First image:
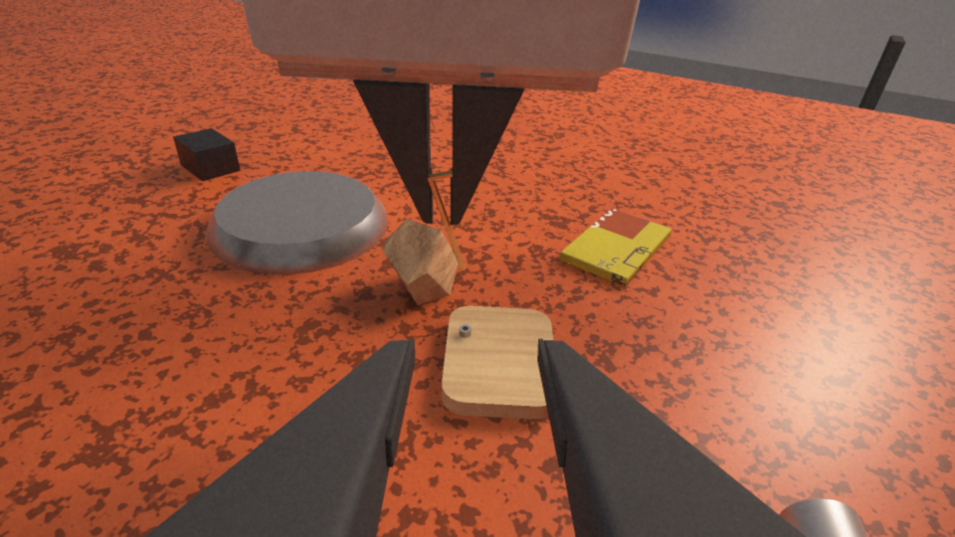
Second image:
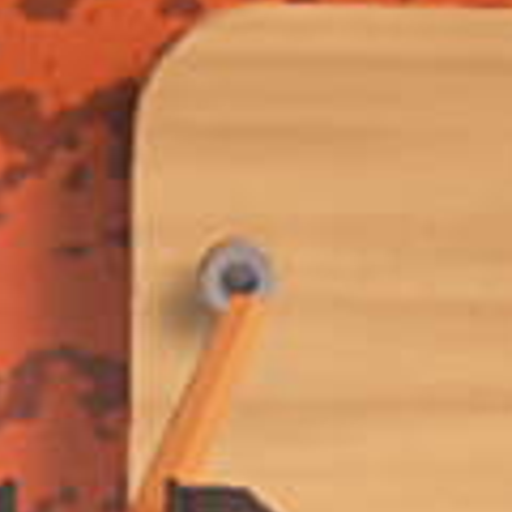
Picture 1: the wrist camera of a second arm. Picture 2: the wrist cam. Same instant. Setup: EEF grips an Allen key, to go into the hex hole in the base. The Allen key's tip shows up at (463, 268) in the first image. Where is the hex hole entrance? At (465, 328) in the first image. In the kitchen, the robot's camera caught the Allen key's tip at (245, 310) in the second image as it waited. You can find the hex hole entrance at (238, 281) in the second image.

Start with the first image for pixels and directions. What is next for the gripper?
Swing the Allen key's tail end 15° to the right and 12° further from the camera, pivoting on its tip. Move the Allen key 2.2 mm to the right and 5.3 mm nearer to the camera. Then guide it straight in.
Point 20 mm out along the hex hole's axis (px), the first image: (466, 297)
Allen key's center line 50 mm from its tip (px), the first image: (434, 190)
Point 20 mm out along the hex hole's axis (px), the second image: (259, 336)
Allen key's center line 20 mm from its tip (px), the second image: (181, 455)
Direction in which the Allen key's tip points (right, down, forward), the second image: [0.26, -0.39, 0.88]
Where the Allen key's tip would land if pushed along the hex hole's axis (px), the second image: (212, 221)
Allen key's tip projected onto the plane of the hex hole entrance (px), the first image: (461, 321)

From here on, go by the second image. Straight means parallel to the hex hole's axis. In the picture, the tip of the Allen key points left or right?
right

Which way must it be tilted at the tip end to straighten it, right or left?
left

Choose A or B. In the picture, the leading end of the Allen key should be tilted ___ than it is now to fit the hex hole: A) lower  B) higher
A

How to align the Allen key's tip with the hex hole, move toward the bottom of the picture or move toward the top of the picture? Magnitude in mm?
Down, 5.3 mm

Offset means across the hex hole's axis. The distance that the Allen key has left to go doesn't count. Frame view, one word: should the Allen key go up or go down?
down
